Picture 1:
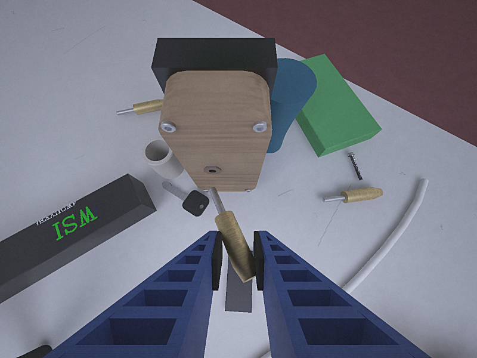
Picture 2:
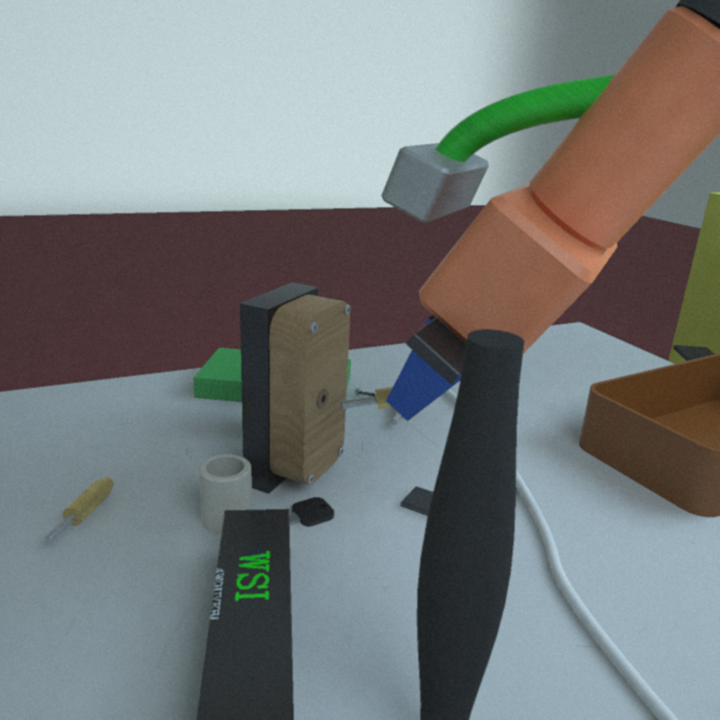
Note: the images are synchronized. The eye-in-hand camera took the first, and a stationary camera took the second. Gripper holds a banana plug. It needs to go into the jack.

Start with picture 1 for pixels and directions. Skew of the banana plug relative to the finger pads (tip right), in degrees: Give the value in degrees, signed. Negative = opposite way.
-24.0
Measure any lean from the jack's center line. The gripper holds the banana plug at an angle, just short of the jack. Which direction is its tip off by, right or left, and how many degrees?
Left, 21.4 degrees
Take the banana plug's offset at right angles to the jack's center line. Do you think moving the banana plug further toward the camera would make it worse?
No
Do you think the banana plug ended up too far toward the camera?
No
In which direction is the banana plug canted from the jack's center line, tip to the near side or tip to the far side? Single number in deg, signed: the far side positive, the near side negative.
+18.9
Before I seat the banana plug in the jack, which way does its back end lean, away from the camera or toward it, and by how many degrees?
Toward the camera, by 18.9 degrees.
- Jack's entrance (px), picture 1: (212, 171)
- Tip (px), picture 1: (212, 188)
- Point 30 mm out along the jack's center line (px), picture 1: (209, 224)
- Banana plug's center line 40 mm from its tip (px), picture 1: (241, 258)
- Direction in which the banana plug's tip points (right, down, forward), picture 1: [-0.41, -0.75, 0.53]
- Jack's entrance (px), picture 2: (323, 398)
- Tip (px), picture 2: (341, 405)
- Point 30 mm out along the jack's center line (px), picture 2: (376, 413)
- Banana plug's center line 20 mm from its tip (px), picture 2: (381, 398)
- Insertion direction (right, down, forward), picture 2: [-0.89, -0.21, 0.40]
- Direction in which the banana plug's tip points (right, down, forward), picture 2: [-0.98, 0.17, 0.10]
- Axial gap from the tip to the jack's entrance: 10 mm
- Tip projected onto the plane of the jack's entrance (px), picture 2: (323, 400)
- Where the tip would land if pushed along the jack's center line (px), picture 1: (213, 171)
